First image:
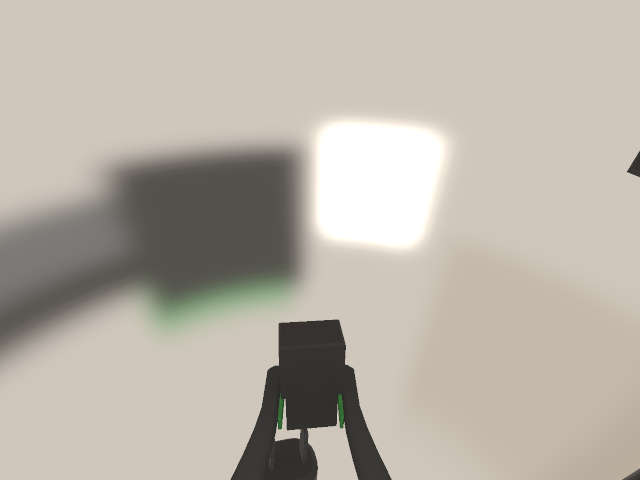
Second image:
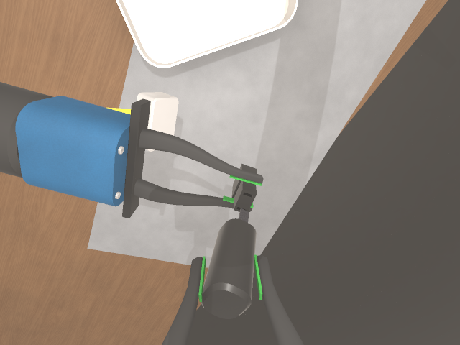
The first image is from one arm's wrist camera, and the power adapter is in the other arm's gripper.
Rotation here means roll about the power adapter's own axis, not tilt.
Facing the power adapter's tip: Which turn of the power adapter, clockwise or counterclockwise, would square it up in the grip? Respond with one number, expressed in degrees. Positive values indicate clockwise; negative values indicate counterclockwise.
30
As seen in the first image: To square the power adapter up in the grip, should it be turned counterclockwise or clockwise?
clockwise
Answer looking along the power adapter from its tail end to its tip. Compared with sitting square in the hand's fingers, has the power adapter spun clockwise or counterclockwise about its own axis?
clockwise
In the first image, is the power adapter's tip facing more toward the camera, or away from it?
toward
